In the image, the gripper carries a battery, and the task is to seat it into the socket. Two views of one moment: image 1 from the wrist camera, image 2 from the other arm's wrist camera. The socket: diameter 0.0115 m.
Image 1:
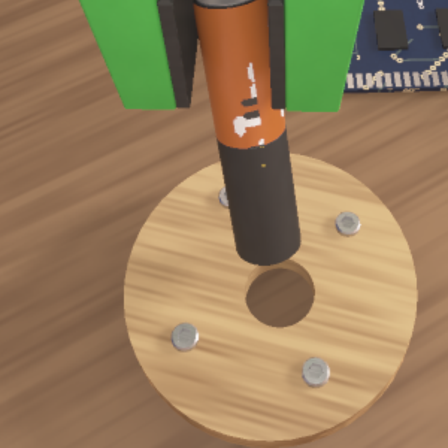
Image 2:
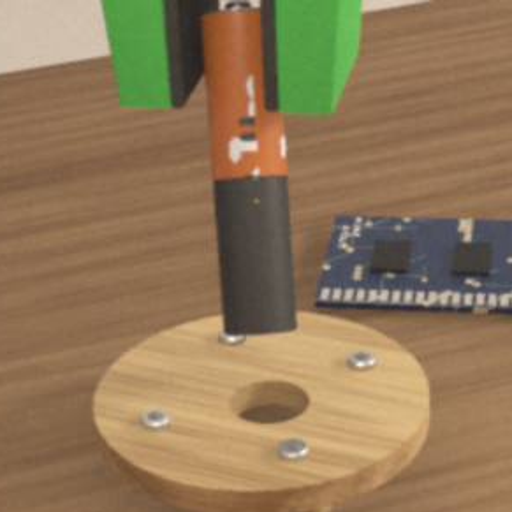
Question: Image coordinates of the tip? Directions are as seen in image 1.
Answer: (268,244)

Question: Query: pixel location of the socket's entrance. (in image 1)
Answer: (279,291)

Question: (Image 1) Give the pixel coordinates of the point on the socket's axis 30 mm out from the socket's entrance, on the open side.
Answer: (276,204)

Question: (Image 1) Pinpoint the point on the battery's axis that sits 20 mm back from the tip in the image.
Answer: (252,138)

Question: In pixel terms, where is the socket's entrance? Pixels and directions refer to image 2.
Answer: (269,401)

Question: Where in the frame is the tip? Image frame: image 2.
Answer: (260,333)

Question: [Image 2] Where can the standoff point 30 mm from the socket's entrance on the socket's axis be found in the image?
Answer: (260,209)

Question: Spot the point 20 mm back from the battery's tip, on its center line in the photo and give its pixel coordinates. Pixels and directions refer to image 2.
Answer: (250,190)

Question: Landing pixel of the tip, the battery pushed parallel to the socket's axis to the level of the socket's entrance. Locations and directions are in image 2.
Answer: (263,386)

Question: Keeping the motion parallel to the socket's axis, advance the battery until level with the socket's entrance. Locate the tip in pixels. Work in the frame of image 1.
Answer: (270,267)

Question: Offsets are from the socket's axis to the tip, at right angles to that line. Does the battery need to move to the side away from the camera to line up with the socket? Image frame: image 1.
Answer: No

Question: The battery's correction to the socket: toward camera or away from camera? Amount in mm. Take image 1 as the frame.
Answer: Toward camera, 4 mm.

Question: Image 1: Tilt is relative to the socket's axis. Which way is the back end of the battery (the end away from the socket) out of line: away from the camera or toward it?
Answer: Away from the camera

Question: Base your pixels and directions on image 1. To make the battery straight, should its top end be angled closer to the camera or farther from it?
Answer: It should be angled closer to the camera.

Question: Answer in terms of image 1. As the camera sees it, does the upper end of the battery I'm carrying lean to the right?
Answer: No

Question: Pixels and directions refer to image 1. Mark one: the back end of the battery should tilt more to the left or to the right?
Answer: right

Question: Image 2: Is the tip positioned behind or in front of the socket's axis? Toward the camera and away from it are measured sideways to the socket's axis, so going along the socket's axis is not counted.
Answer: behind
